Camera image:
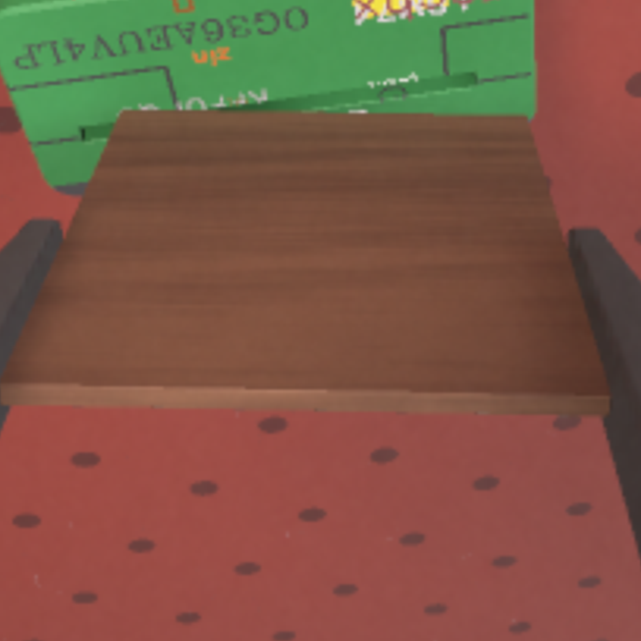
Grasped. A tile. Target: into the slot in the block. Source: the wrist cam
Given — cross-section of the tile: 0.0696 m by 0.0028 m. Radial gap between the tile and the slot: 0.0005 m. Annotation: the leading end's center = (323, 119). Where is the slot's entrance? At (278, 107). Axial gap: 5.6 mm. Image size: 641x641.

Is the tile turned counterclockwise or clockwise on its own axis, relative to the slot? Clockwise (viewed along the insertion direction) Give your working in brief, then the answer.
Across its leading end, its midline runs from (123, 116) to (524, 122)
Matched to the slot, that would run from (126, 139) to (524, 98)
So it's rolled about 7° clockwise
Answer: clockwise

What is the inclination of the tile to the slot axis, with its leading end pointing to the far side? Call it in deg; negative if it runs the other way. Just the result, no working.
20
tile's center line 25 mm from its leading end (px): (317, 196)
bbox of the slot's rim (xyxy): [78, 72, 476, 142]
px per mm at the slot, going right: 5.7
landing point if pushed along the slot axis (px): (321, 95)
